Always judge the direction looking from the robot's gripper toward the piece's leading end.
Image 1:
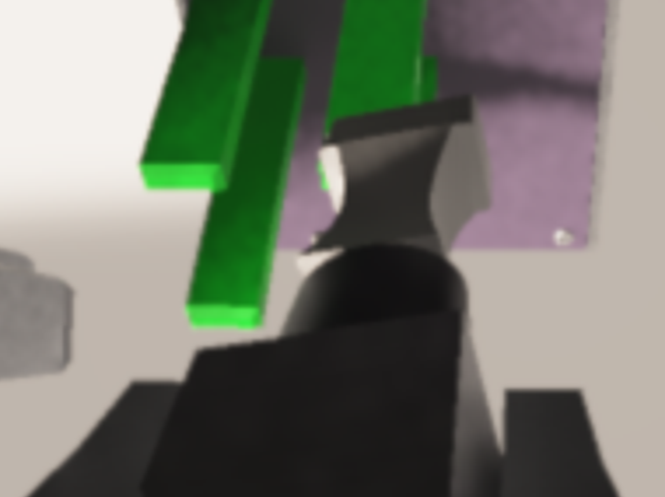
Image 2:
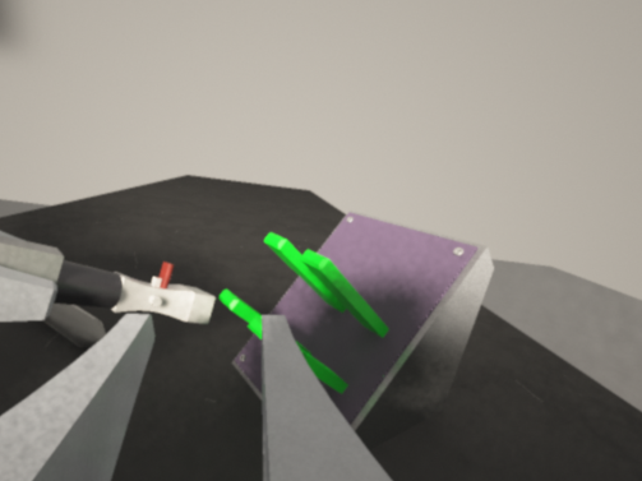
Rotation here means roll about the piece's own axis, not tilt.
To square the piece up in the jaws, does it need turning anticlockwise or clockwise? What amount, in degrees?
Clockwise, 11.0°
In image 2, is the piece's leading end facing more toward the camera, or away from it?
Away
